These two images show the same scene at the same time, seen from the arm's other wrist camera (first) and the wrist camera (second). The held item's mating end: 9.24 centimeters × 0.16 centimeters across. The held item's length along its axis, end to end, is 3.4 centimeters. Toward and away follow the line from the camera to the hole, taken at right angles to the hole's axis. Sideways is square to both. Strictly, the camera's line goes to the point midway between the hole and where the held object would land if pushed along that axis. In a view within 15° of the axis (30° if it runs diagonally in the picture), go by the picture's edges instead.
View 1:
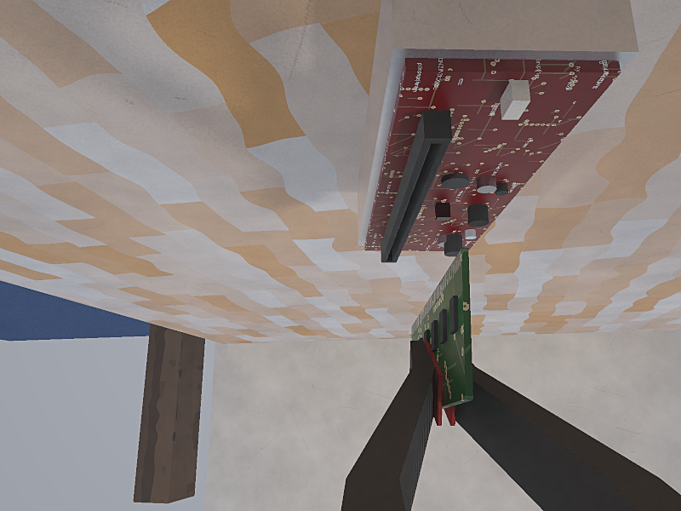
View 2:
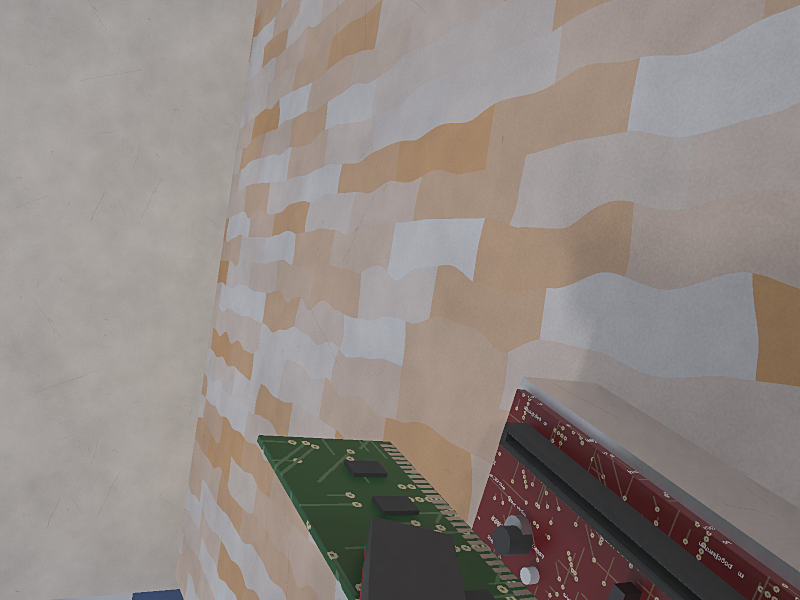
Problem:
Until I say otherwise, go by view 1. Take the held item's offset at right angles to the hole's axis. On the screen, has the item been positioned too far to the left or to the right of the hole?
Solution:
It has been positioned too far to the right.
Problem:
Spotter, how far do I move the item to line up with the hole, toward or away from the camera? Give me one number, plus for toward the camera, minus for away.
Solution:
+15.6 mm
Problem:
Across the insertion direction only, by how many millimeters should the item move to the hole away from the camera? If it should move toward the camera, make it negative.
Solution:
-15.6 mm
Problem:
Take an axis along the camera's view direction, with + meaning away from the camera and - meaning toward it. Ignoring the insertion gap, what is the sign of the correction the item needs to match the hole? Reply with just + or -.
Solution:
-
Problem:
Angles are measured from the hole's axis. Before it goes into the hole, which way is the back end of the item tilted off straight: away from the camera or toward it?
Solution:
The back end is tilted 2.6° toward the camera.
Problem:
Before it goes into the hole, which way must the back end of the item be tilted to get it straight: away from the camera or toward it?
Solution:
The back end must be tilted 2.6° away from the camera.
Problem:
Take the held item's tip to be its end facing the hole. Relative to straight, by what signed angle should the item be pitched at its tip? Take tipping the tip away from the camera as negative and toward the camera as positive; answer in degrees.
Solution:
+2.6°
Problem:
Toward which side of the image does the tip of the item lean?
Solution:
Right
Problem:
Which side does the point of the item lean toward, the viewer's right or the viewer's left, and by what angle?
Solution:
The viewer's right, 2.1°
